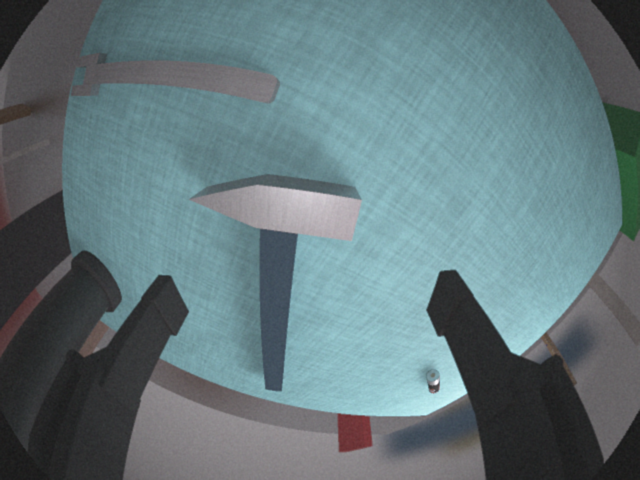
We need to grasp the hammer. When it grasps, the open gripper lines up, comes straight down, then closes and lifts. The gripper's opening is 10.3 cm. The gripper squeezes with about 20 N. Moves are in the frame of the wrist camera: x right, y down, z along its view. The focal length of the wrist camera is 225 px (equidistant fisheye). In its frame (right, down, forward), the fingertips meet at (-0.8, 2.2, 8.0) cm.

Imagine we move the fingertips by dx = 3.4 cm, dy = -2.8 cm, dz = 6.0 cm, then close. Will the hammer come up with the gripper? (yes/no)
no

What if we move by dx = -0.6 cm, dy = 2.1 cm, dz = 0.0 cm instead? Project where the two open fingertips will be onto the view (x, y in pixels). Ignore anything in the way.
(176, 337) and (413, 342)

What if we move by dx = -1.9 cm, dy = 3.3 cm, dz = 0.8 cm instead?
(169, 348) and (375, 361)

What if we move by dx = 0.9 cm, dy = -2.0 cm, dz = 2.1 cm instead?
(218, 245) and (429, 239)

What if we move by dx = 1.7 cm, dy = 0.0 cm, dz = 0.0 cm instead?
(215, 298) and (465, 288)

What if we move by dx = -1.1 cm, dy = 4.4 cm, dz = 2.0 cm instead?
(195, 359) and (384, 366)

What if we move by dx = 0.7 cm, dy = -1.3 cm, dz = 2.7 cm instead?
(220, 259) and (420, 254)

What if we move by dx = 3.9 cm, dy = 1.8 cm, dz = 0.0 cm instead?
(269, 343) and (494, 320)
